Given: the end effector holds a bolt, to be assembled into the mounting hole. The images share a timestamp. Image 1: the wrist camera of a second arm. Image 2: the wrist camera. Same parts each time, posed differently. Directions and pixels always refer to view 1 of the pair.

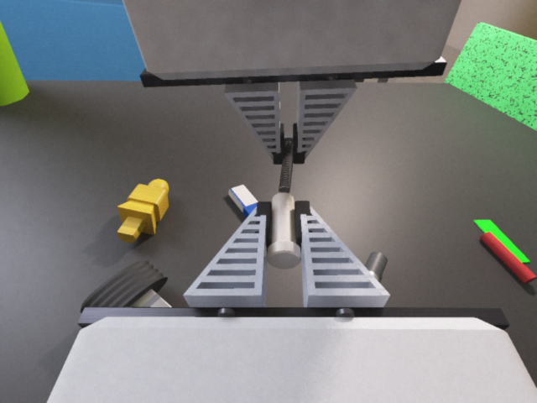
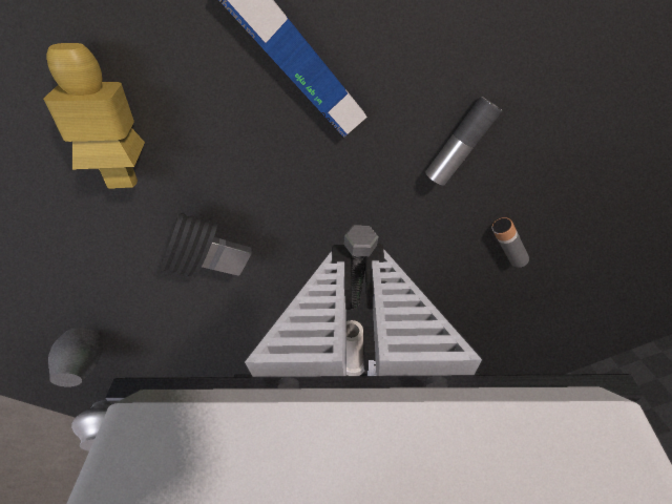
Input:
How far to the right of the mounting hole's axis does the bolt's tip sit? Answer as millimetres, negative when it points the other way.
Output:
0.7
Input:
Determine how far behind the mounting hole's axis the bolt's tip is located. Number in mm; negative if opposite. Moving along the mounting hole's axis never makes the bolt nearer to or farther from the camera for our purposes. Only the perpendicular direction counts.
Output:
5.6
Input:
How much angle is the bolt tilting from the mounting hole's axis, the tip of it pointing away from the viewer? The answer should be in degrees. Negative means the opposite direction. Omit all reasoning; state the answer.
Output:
2.9
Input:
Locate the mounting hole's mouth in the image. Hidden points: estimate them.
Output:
(283, 200)

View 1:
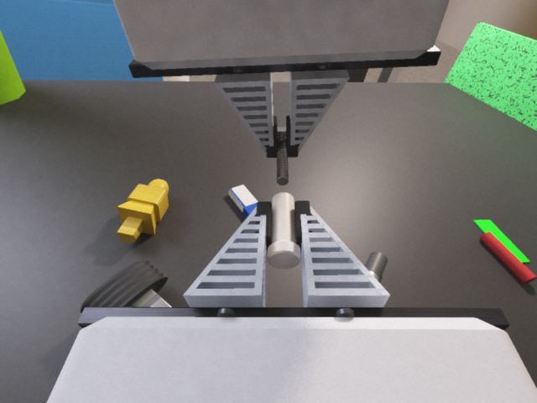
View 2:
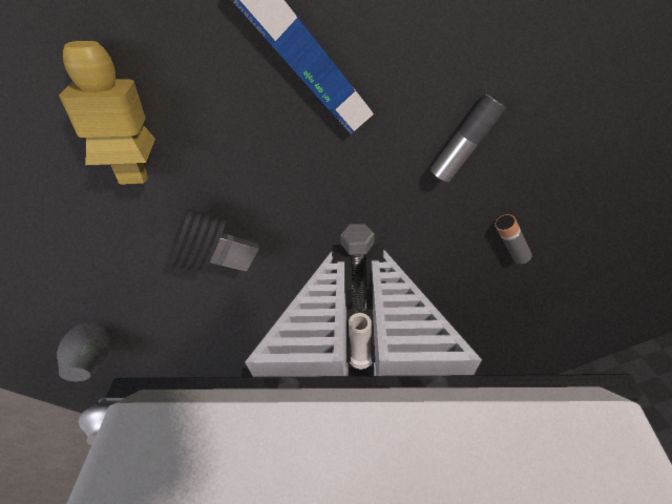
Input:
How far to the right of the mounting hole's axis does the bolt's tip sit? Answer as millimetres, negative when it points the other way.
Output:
0.0
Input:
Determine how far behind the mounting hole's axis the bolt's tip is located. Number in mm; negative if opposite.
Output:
0.0
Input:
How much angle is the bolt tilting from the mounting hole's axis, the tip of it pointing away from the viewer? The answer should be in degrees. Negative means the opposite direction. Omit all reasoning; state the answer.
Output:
0.0
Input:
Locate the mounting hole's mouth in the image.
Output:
(283, 200)
